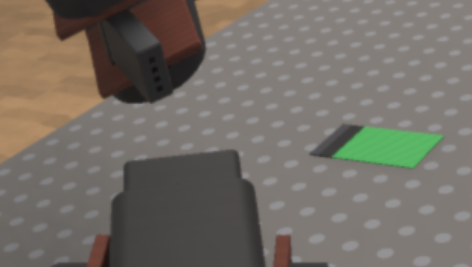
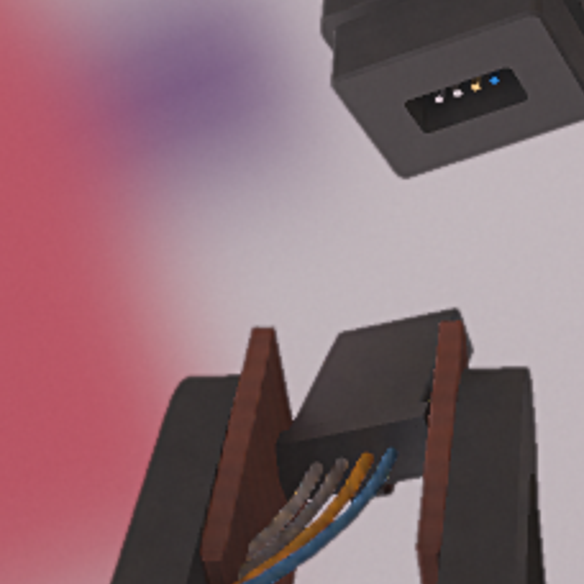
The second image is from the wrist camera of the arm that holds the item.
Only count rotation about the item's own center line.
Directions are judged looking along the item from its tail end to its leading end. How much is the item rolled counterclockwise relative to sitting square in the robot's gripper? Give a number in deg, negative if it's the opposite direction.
14
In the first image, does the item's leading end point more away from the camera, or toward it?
Toward
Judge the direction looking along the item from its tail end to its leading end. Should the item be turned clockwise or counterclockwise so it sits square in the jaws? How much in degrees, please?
14° clockwise
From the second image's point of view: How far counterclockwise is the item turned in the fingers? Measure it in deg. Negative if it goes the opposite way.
14
